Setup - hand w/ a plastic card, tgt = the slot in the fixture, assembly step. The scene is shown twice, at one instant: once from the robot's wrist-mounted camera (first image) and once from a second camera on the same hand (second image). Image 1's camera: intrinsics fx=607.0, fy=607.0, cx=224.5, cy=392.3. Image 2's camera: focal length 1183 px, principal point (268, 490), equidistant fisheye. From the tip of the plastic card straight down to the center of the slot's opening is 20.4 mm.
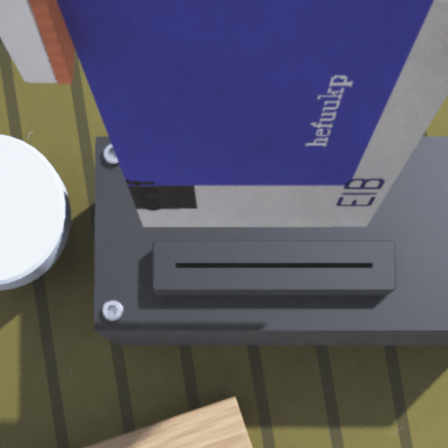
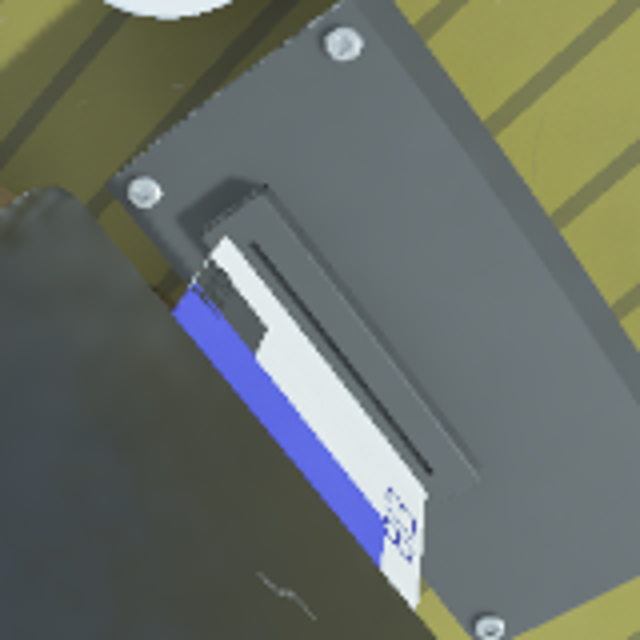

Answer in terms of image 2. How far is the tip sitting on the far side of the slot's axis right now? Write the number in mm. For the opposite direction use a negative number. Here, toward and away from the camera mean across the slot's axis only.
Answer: -8
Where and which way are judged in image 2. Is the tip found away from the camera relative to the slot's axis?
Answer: No
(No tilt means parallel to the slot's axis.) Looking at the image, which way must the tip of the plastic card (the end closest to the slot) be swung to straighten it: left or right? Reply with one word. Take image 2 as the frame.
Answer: right
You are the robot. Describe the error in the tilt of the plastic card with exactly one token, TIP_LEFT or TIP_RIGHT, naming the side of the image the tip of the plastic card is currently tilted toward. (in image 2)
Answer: TIP_LEFT
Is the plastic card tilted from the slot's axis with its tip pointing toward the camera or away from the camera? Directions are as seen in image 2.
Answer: Away
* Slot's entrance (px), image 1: (274, 265)
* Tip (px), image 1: (254, 225)
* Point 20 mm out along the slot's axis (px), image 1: (280, 245)
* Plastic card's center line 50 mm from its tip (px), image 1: (267, 111)
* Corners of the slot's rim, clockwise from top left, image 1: (179, 263), (369, 263), (369, 267), (178, 267)
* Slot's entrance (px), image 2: (344, 361)
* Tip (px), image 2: (327, 368)
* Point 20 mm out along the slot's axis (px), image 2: (328, 411)
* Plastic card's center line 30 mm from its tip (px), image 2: (304, 451)
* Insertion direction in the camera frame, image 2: [0.19, -0.51, 0.84]
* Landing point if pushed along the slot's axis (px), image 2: (344, 320)
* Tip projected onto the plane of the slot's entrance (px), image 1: (251, 248)
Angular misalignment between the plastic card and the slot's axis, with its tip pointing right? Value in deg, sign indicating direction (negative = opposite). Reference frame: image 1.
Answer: 0
